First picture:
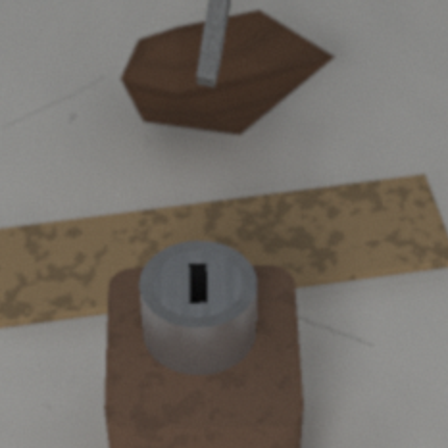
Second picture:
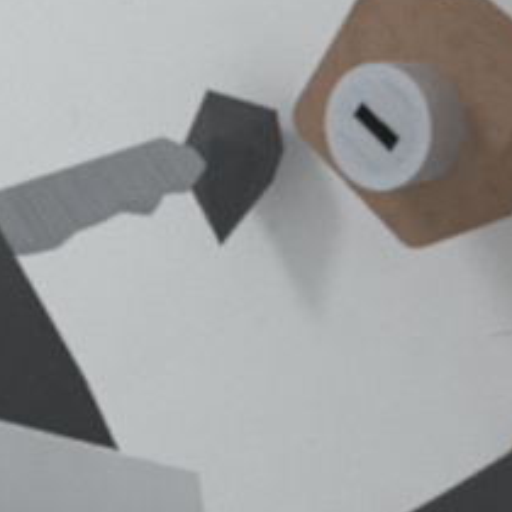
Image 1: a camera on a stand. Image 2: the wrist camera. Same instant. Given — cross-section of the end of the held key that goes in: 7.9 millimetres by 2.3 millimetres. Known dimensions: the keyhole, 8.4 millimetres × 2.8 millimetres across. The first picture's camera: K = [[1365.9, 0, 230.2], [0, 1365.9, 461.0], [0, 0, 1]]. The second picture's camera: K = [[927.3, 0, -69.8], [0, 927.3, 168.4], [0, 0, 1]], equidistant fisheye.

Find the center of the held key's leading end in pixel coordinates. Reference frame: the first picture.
(207,80)
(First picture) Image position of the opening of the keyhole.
(198,283)
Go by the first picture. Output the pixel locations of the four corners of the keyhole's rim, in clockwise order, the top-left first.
(188,263), (206,263), (207,303), (189,303)
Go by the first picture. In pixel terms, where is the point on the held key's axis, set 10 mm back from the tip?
(218,14)
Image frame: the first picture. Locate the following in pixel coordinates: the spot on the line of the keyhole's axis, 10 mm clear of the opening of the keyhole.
(196,237)
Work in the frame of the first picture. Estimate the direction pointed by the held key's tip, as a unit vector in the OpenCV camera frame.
[-0.15, 0.63, 0.76]
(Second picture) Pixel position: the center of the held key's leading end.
(195,162)
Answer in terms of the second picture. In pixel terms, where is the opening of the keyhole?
(376,126)
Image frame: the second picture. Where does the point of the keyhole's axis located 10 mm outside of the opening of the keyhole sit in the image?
(339,131)
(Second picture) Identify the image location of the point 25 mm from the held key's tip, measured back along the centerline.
(21,224)
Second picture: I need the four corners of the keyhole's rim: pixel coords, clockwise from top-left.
(362,100), (400,138), (390,153), (352,115)
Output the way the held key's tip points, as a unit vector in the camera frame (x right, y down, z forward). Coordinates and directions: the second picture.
[0.85, -0.25, 0.46]
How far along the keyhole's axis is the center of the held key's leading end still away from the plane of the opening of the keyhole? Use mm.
39 mm
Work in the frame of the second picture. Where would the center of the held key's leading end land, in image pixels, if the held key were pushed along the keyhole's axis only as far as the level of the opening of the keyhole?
(370,137)
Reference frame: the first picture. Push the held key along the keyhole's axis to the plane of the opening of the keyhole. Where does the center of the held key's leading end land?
(210,282)
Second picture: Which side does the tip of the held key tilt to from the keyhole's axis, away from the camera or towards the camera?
Towards
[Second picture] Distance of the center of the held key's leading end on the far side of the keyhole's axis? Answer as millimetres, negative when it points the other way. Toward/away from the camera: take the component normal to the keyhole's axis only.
1
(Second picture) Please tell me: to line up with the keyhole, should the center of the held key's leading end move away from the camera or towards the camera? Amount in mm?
Towards, 1 mm
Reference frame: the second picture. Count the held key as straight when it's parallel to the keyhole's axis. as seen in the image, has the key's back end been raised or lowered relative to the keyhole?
it's been lowered.
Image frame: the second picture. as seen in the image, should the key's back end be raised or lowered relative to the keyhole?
it should be raised.
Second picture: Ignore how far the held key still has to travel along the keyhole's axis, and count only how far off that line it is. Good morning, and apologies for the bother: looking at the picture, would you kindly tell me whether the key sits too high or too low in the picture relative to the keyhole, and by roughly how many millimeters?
Too low, by 1 mm
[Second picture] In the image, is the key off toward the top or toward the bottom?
Bottom
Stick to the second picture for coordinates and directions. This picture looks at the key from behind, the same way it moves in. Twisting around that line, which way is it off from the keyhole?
Clockwise.
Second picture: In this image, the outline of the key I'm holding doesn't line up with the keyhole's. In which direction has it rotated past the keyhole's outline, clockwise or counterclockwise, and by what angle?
Clockwise, 11°.
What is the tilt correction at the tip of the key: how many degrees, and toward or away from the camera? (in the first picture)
4° away from the camera
